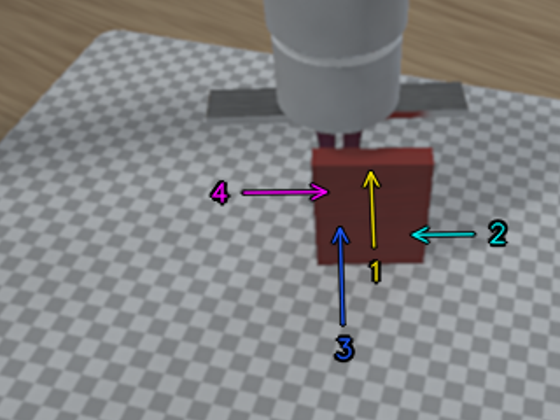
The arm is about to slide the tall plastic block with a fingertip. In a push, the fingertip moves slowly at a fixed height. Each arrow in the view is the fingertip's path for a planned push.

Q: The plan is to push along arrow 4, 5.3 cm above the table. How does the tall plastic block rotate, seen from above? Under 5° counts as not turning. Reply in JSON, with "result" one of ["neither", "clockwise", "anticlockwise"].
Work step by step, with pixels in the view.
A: The push goes from [243, 192] to [326, 191].
In the view, it goes mostly right.
The center of mass is at [371, 209]. Projected to the push's height, it's at [371, 191].
The push's line passes through the center of mass.
Pushing right, through the center of mass, slides it with almost no turn.
Answer: {"result": "neither"}
